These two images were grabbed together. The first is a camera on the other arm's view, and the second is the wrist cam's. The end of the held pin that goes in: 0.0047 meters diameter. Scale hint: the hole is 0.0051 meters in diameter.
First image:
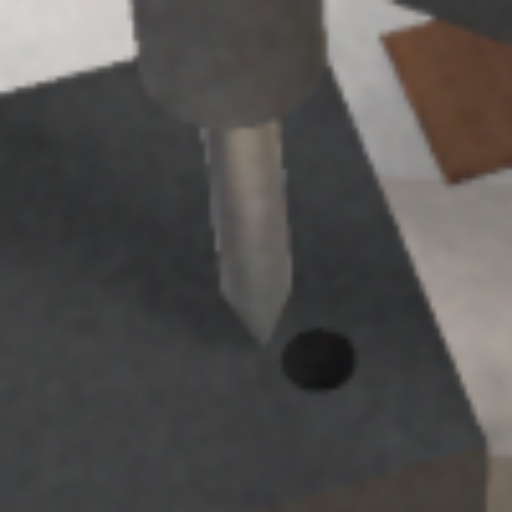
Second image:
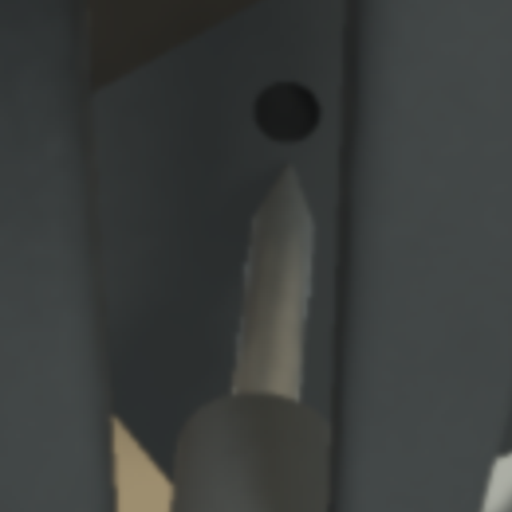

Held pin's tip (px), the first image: x=262, y=341
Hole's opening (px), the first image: x=318, y=360
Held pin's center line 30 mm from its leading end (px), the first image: x=234, y=64
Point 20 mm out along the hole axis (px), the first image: x=310, y=184
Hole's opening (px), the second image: x=287, y=112
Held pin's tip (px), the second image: x=288, y=168
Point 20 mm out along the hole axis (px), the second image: x=268, y=285
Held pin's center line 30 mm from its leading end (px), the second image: x=260, y=445
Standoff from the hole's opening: 1 mm
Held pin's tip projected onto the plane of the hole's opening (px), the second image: x=290, y=156
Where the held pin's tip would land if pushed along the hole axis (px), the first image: x=263, y=354
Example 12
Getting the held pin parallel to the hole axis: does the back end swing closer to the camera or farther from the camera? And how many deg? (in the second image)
Closer, 1°
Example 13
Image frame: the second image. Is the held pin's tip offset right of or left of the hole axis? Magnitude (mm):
Right, 1 mm
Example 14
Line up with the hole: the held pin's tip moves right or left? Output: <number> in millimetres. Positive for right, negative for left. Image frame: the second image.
-1
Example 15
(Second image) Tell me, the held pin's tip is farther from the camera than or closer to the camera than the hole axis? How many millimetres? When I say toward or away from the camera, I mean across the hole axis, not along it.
Farther, 4 mm
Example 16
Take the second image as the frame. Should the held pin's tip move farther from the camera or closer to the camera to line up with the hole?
Closer
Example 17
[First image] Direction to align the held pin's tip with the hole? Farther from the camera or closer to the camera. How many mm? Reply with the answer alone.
Closer, 1 mm
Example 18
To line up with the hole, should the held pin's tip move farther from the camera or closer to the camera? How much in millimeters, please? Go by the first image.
Closer, 1 mm
